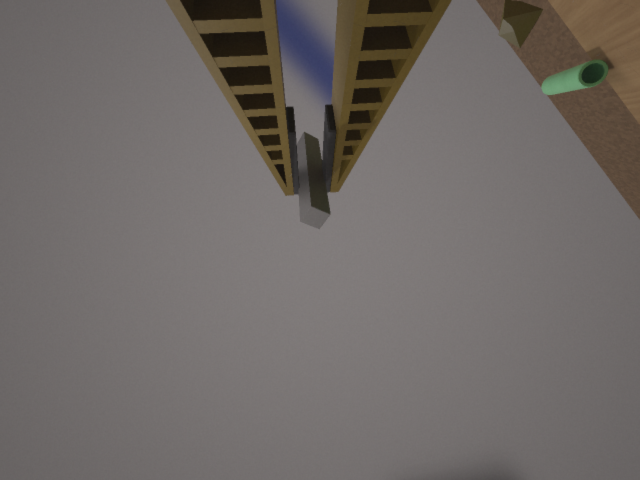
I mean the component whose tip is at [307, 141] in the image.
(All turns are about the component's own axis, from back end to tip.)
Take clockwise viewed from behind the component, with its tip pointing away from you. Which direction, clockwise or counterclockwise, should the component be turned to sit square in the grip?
counterclockwise
